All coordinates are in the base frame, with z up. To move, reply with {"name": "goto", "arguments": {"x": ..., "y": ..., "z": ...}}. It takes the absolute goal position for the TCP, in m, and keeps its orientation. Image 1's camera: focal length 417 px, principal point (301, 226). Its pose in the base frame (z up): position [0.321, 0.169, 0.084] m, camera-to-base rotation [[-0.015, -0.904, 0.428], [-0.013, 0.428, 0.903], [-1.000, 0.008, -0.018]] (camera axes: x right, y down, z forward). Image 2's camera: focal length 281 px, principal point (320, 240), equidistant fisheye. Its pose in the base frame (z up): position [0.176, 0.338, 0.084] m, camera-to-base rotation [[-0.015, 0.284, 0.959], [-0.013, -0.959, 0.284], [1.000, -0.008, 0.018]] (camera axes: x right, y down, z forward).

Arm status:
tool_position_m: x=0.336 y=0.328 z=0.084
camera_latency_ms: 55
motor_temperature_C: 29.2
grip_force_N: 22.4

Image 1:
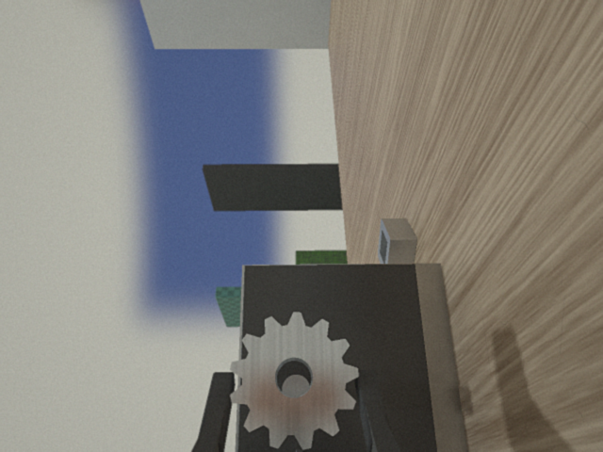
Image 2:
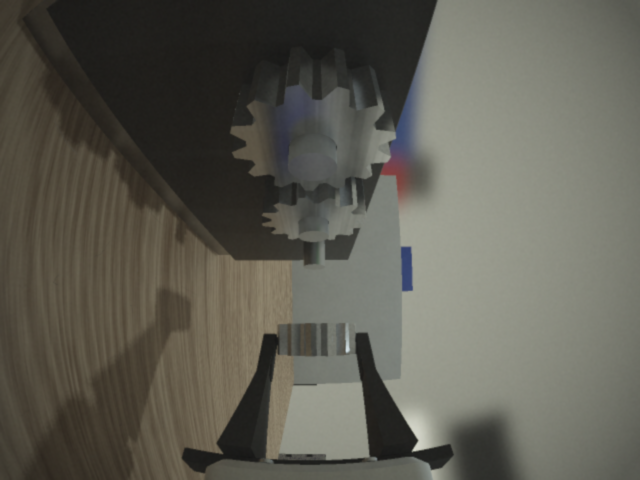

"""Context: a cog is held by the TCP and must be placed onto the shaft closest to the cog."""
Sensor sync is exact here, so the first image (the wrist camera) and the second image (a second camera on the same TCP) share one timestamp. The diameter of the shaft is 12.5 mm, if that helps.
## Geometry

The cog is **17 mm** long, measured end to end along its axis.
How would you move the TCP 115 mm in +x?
{"name": "goto", "arguments": {"x": 0.451, "y": 0.328, "z": 0.084}}
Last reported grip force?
22.4 N
